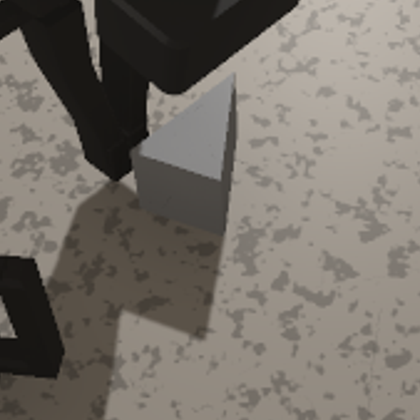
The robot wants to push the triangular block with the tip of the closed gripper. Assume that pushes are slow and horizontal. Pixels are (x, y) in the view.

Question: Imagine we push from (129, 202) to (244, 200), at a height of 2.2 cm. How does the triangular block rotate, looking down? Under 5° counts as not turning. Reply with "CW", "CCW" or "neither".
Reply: CCW
